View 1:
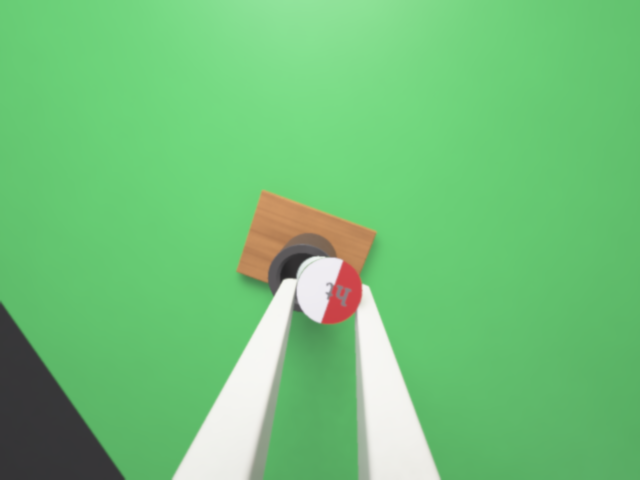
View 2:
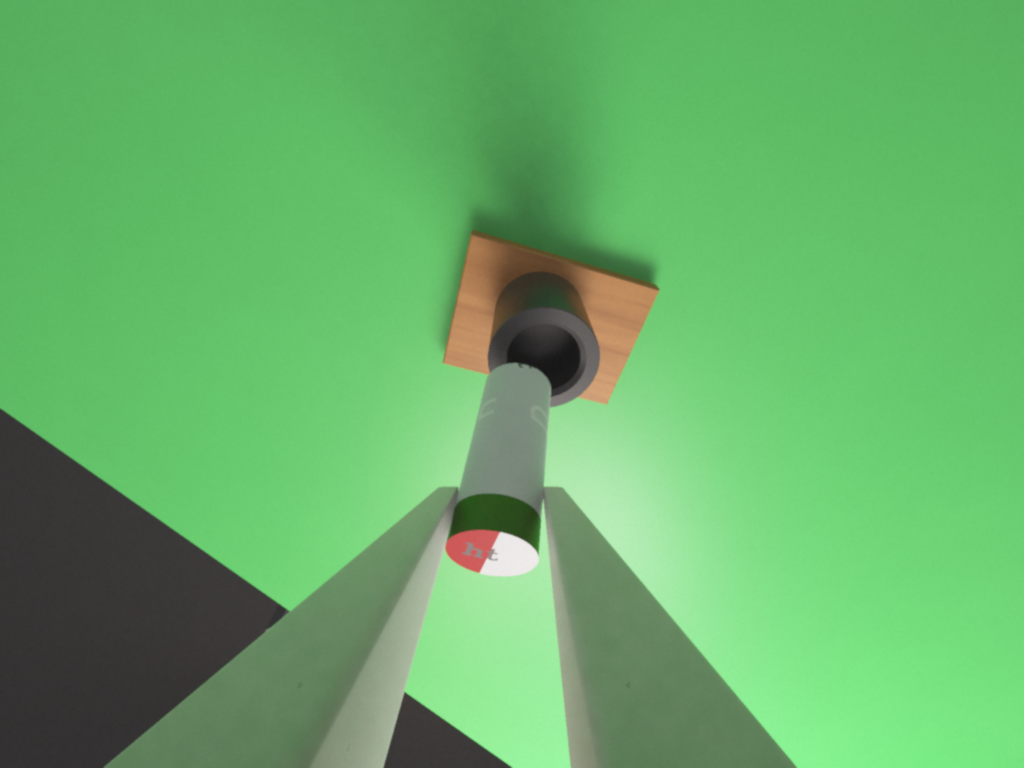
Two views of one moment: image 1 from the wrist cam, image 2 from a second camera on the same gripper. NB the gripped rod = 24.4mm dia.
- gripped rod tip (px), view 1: [318, 278]
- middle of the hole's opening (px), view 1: [302, 279]
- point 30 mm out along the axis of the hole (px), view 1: [296, 295]
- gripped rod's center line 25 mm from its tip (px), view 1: [321, 281]
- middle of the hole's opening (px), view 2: [543, 361]
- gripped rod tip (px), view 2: [517, 389]
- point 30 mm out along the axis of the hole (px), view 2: [548, 401]
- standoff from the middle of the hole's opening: 12.6 mm
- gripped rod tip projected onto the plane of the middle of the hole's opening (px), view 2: [518, 373]
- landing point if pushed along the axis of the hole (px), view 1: [319, 272]
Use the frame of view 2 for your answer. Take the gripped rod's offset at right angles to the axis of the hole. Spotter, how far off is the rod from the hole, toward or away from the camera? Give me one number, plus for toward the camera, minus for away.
-4.6 mm
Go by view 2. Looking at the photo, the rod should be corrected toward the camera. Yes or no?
Yes
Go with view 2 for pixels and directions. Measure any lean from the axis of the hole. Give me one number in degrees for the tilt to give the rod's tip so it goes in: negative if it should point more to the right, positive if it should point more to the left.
+6°
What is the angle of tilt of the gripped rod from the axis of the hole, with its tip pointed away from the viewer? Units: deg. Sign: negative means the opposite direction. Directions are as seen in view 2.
-12
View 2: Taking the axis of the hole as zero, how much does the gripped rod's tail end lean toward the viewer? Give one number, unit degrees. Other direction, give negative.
-12
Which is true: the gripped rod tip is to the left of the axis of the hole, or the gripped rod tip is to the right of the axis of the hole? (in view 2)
left
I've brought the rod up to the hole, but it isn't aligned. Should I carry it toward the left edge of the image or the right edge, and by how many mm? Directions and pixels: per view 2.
The right edge, 10.2 mm
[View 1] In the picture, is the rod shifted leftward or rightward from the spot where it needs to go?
It's shifted rightward.
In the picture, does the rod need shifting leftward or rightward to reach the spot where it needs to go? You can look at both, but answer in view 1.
It needs shifting leftward.
